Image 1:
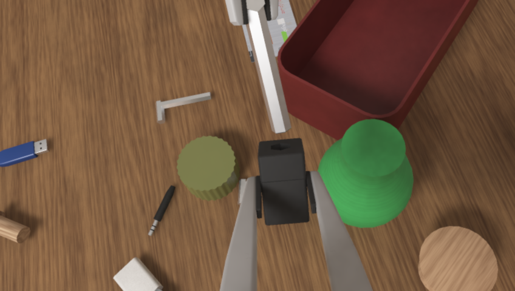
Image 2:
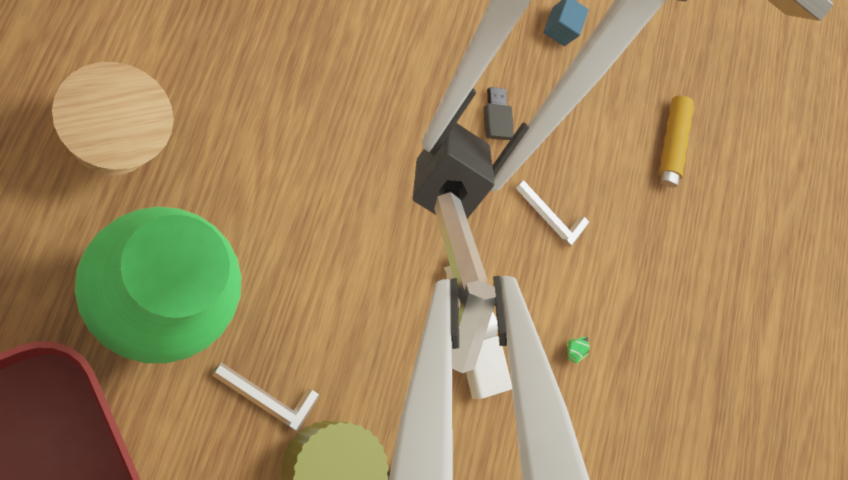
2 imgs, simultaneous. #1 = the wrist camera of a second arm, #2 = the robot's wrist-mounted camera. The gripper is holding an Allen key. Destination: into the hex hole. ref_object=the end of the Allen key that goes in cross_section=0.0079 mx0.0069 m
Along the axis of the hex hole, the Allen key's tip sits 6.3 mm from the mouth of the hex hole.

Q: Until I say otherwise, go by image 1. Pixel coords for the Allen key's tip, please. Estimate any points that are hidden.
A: (281, 130)
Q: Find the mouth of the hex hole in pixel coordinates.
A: (280, 146)
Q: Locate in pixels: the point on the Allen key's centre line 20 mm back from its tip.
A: (270, 82)
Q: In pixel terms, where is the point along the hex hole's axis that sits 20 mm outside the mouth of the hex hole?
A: (275, 97)
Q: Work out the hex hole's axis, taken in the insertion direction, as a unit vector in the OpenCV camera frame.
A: [0.10, 0.94, 0.31]
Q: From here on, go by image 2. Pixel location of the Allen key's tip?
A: (447, 203)
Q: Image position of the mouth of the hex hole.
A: (453, 192)
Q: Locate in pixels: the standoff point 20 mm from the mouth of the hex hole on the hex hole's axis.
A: (453, 224)
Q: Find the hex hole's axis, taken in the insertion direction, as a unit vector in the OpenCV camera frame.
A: [0.02, -0.49, 0.87]
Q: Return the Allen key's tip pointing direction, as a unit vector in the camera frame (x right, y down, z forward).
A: [-0.13, -0.50, 0.86]
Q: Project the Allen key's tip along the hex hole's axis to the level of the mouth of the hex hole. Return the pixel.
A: (447, 193)
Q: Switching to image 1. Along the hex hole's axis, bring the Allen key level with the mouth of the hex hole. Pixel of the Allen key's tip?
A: (283, 145)
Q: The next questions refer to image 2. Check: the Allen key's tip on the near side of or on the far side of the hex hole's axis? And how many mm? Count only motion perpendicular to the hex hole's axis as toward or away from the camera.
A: 0.6 mm to the far side
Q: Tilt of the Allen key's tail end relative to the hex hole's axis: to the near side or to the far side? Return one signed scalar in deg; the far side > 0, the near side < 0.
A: +1.1
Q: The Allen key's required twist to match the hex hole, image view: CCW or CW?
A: CW
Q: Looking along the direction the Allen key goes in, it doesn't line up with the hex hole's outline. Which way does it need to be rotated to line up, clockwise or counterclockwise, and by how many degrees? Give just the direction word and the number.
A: clockwise 21.6
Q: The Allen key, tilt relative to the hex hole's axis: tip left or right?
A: Left
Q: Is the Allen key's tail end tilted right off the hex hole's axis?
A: Yes
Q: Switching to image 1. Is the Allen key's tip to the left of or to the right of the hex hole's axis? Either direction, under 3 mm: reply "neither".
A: neither
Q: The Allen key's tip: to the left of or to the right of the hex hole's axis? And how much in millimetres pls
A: 1.1 mm right
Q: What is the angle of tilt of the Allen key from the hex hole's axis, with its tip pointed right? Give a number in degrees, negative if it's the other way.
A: +7.7
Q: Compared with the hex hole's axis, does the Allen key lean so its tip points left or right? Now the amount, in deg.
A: 7.7 degrees right
